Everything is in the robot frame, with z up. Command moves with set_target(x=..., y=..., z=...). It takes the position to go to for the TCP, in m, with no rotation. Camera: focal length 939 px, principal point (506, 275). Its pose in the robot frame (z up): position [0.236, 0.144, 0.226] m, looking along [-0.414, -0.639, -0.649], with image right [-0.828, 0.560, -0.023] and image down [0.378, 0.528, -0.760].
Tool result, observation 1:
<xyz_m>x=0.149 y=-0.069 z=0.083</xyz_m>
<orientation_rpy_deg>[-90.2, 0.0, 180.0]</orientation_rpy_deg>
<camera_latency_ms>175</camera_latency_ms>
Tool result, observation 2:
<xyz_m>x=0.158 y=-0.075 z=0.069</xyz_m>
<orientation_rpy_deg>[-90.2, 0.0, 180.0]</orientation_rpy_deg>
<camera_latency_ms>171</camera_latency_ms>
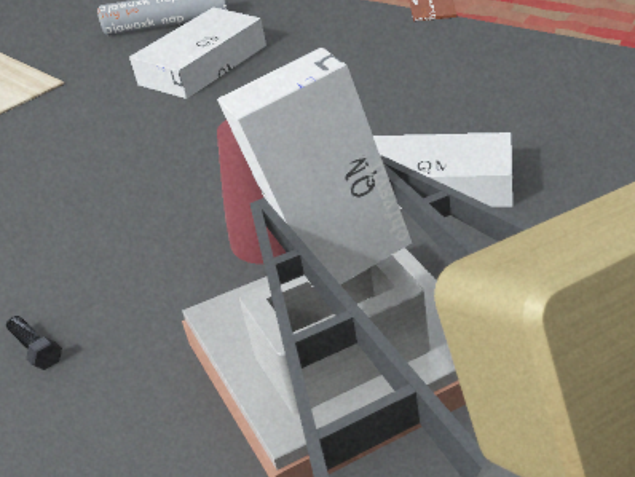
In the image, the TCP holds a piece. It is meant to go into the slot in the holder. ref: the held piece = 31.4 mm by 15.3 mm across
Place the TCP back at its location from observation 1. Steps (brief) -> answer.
Now at x=0.158 y=-0.075 z=0.069
Move by x=-0.009 y=0.006 z=0.014
x: 0.158 - 0.009 = 0.149
y: -0.075 + 0.006 = -0.069
z: 0.069 + 0.014 = 0.083
Answer: set_target(x=0.149, y=-0.069, z=0.083)
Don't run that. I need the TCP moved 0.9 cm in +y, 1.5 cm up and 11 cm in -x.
set_target(x=0.048, y=-0.066, z=0.084)
